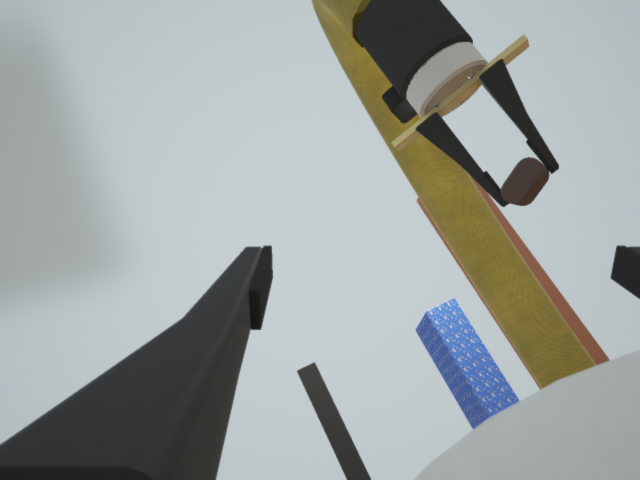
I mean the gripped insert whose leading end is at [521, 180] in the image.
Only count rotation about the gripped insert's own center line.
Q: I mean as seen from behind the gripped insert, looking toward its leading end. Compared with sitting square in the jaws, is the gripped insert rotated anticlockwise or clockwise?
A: Clockwise

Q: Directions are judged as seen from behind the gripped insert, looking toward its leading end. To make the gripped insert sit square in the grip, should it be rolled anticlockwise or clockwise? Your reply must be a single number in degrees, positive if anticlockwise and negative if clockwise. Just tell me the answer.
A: +20
